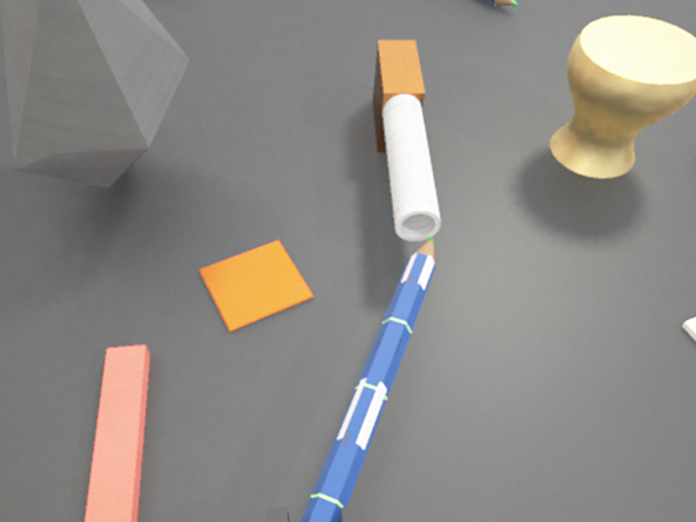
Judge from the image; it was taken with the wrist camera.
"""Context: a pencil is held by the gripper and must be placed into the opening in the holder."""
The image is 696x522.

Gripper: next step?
Swing the pencil's tail end 21° right and 7° to the far side, pivoting on its leading end. Move the pencil 4 mm left and 4 mm to the near side. Then guide it straight in.
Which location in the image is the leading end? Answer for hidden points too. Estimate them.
[431, 237]
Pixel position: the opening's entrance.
[417, 226]
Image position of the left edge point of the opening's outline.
[400, 229]
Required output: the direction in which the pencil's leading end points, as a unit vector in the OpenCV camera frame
[0.38, -0.76, 0.53]
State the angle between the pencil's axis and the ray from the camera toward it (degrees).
45°
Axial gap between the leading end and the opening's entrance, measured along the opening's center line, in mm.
2 mm
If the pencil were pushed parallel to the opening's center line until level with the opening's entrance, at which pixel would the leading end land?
[431, 233]
